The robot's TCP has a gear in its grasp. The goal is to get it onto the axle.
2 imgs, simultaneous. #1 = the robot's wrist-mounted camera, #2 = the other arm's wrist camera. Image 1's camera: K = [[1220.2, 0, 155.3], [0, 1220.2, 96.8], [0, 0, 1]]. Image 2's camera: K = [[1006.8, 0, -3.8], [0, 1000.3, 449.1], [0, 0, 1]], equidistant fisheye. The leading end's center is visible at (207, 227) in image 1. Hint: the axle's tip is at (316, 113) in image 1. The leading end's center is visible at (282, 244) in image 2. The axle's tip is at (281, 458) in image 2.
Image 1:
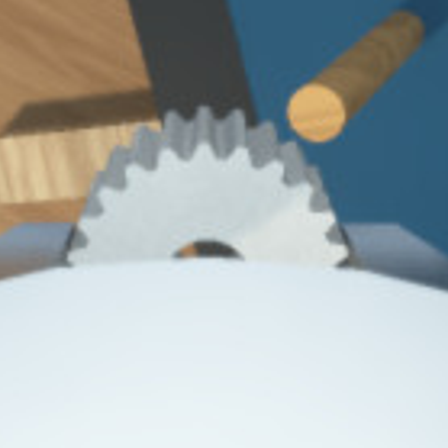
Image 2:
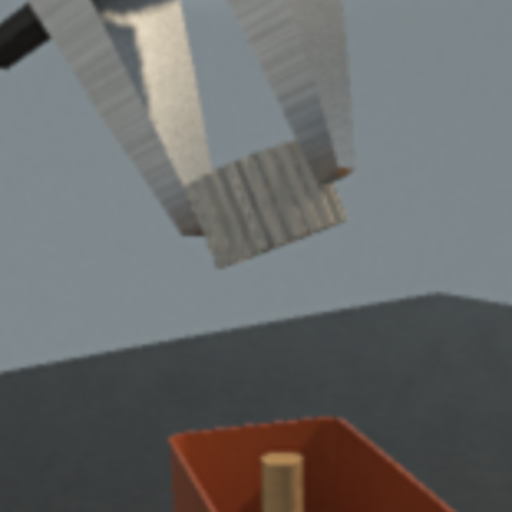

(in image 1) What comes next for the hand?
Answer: Swing the gear's rear end 19.3° to the left and 2.6° toward the bottom of the picture, pivoting on its leading end. Shift the gear 1.2 mm to the right and 2.7 mm toward the top of the picture. Then push it straight on.
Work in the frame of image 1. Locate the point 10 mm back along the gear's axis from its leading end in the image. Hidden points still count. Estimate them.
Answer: (207, 255)
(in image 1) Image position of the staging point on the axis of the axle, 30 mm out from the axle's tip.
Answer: (256, 170)
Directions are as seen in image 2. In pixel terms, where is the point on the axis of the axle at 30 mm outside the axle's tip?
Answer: (275, 319)
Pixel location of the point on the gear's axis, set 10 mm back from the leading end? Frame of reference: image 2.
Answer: (264, 199)
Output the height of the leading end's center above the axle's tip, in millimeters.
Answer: 45.1
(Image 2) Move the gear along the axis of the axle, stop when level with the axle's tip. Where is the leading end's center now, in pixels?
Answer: (292, 455)
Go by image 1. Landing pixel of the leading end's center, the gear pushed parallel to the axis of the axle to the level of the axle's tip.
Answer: (308, 130)
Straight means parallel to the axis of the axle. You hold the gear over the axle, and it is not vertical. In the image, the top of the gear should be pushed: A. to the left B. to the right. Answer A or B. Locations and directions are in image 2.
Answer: B
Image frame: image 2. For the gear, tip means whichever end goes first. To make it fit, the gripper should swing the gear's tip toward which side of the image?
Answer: Left
